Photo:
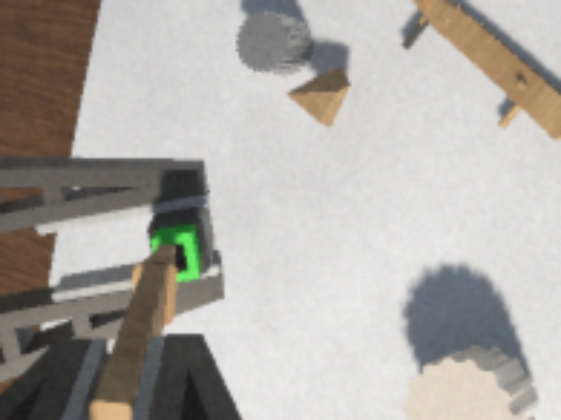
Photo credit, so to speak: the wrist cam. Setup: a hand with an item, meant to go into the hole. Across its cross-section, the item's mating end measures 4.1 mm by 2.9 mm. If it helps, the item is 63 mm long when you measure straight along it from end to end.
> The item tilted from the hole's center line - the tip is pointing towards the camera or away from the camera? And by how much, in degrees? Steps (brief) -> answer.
If it were straight, the item would be seen about 16° from end-on
It's seen about 19° from end-on
Its tail end leans 19 - 16 = 3° away from the camera, so its tip points towards the camera
Answer: 3° towards

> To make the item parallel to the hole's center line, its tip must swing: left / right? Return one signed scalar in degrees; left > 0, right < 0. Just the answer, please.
-1

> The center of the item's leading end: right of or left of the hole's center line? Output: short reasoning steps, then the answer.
Tip at (165, 256), hole at (175, 258)
Gap along the axis ≈ 1.2 mm
Pushed straight in, it lands at (166, 254)
Its miss has a component of 9.7 px left
Scale that way ≈ 6.06 px/mm
Offset = 9.7 / 6.06 = 1.6 mm
Answer: Left

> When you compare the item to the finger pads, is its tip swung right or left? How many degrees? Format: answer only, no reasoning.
1° right

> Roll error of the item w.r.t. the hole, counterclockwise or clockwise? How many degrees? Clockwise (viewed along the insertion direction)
Hard to tell from this view: probably between 37° clockwise and 9° clockwise. I'd look again from closer, or from another side.

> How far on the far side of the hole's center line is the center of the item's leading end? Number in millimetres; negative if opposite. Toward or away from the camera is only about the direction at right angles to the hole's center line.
-0.3
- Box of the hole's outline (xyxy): [162, 243, 188, 273]
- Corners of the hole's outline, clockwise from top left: (162, 246), (183, 243), (188, 270), (167, 273)
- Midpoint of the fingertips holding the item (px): (132, 379)
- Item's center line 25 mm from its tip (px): (149, 311)
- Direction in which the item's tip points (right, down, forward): [0.02, -0.45, 0.89]
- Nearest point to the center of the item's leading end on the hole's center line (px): (174, 260)
